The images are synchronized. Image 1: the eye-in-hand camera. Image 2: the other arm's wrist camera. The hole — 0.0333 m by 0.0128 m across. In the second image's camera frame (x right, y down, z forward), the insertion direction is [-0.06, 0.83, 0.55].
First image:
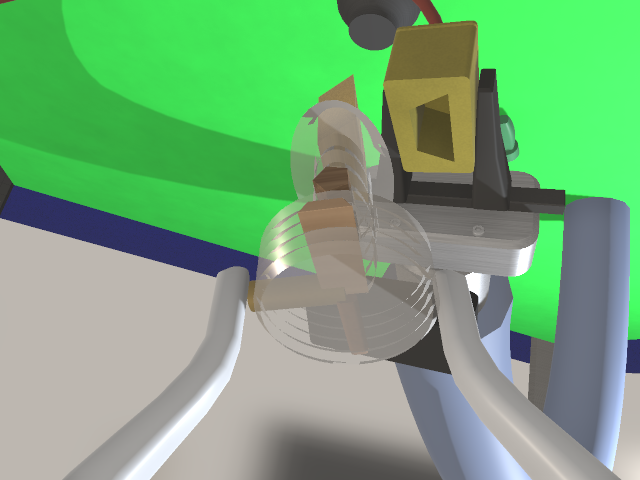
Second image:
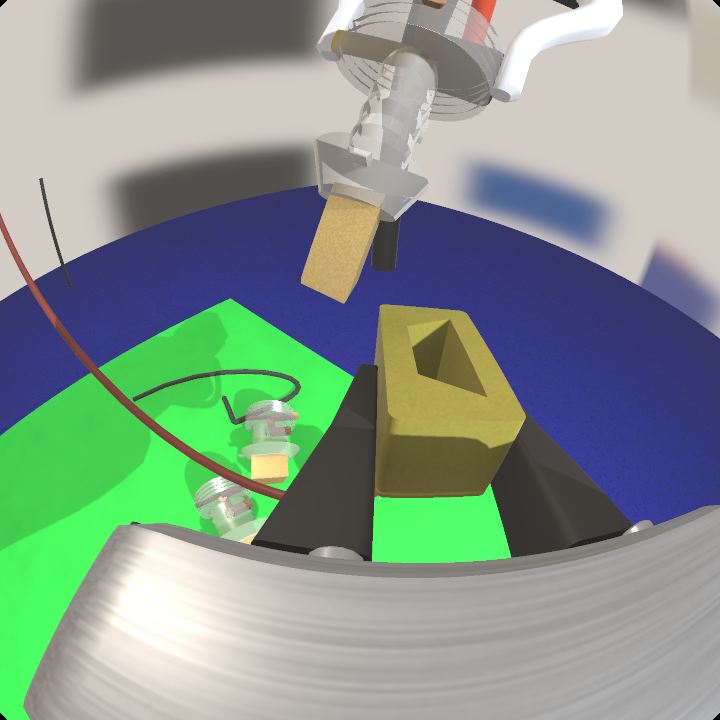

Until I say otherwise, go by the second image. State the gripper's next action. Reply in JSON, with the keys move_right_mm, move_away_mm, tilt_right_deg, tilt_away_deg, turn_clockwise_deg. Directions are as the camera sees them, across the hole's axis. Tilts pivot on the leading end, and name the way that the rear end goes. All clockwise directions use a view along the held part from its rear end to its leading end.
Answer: {"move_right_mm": 27.4, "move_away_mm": -12.9, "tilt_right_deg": -15, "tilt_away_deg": -13, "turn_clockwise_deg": -5}
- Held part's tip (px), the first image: (341, 118)
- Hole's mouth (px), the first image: (432, 131)
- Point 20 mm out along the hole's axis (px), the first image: (423, 179)
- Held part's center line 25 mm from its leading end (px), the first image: (343, 169)
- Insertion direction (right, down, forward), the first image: [0.24, -0.87, 0.43]
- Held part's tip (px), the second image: (330, 285)
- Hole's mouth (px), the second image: (439, 348)
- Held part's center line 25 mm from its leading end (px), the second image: (363, 192)
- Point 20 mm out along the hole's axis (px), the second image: (456, 263)
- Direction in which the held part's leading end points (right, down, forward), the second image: [-0.34, 0.87, 0.36]
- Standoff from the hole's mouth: 7.6 mm
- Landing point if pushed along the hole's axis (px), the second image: (329, 312)
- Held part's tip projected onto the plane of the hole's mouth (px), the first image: (346, 101)
